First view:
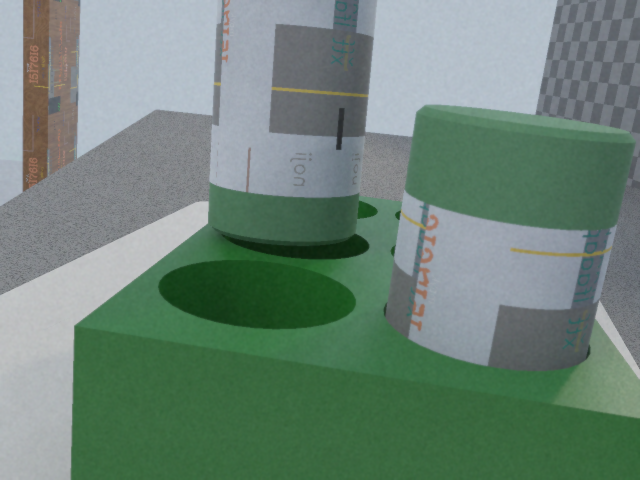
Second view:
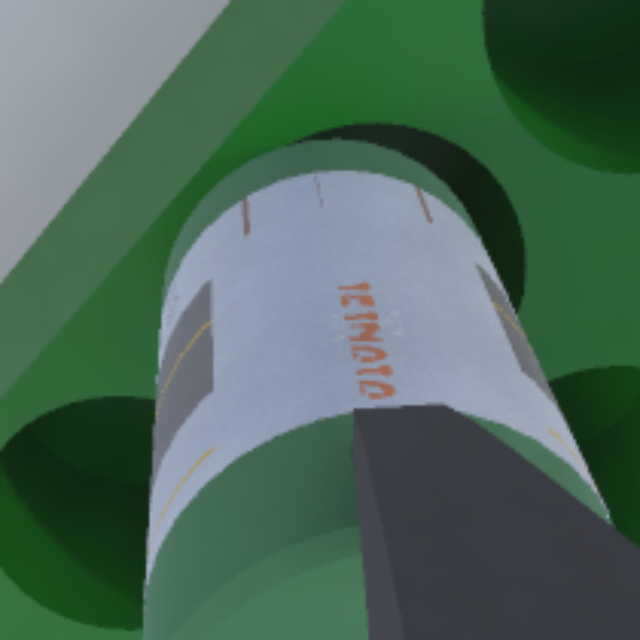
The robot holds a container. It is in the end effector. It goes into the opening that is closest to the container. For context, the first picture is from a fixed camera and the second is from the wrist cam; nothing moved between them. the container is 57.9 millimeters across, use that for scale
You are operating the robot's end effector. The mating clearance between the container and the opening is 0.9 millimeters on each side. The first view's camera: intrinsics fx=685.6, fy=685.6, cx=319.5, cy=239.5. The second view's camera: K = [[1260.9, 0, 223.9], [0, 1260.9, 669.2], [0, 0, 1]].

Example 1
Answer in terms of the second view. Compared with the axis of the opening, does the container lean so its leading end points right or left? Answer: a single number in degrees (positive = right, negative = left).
-1
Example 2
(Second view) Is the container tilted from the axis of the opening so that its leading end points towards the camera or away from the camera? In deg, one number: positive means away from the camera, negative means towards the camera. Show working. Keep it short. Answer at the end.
Leading end at (323,303)
50 mm back along its center line: (348,439)
If it were straight, that would be at (348,457)
The difference has a component of 16.6 px towards the camera
At about 5.63 px/mm, that's 16.6 / 5.63 = 2.9 mm
Its rear end leans asin(2.9 / 50) = 3° that way, so its leading end points away from the camera
Final answer: 3
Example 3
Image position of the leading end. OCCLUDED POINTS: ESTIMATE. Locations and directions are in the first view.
(282,229)
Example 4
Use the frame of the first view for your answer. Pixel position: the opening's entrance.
(295,236)
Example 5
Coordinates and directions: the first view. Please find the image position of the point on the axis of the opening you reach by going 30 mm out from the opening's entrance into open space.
(303,162)
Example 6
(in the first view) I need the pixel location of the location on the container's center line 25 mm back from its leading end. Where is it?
(286,166)
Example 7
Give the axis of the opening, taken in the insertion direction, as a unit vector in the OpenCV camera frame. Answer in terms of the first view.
[-0.11, 0.96, 0.26]
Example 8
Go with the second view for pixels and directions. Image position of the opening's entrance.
(360,291)
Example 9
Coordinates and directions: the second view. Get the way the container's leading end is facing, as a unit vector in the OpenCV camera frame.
[-0.01, -0.63, 0.77]
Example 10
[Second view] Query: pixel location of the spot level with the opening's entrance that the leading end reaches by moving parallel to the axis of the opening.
(322,294)
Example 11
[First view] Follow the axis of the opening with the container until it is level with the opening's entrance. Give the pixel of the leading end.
(281,237)
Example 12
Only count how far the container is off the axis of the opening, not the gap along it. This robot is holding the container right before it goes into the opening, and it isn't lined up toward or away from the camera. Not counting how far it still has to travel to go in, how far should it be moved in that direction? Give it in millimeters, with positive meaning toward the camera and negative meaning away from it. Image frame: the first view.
-4.2 mm
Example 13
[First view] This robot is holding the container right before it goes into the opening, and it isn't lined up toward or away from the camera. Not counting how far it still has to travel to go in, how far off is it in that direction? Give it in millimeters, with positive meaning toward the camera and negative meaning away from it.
+4.2 mm
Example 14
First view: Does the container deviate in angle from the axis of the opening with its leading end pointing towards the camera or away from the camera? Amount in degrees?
3 degrees towards
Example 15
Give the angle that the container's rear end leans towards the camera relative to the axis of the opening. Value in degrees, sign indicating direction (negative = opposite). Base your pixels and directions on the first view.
-3
